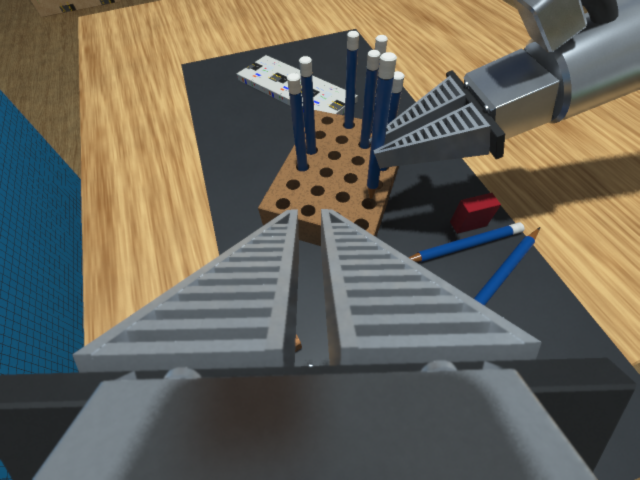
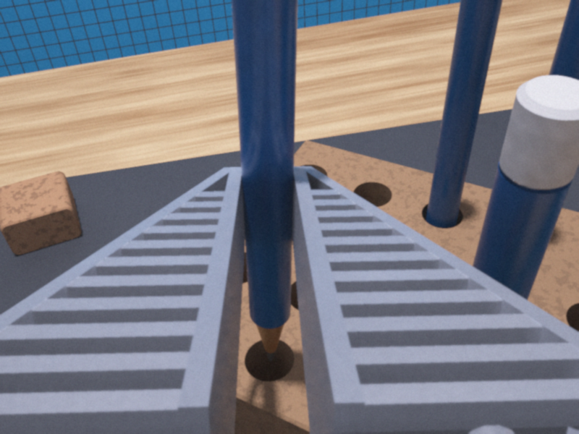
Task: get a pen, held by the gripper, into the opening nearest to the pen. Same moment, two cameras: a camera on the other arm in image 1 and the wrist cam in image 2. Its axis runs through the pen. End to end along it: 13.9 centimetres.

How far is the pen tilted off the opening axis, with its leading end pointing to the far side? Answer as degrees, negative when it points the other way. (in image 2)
1
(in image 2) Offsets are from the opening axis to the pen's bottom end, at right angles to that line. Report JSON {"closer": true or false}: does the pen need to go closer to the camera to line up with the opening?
{"closer": false}
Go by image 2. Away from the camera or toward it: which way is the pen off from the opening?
toward
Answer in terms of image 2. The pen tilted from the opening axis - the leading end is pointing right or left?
left
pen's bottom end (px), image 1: (370, 201)
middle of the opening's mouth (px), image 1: (368, 203)
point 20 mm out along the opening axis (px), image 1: (370, 190)
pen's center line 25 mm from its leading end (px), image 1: (372, 183)
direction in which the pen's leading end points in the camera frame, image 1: [0.03, 0.60, 0.80]
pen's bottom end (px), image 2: (270, 359)
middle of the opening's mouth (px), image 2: (269, 359)
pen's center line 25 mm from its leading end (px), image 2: (269, 305)
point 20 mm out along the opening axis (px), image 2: (264, 317)
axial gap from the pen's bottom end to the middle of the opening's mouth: 0.2 cm
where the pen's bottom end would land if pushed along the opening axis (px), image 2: (271, 363)
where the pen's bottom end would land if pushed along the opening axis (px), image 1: (370, 203)
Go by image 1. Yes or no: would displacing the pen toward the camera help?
Yes
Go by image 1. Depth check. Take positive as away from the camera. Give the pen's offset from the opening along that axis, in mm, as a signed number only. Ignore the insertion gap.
+1
